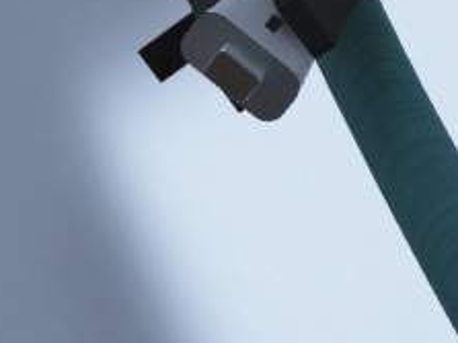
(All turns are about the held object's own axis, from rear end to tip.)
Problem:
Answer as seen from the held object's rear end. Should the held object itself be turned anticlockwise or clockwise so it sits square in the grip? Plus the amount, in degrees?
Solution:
16° anticlockwise
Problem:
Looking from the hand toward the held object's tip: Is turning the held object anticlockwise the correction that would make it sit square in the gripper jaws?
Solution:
yes
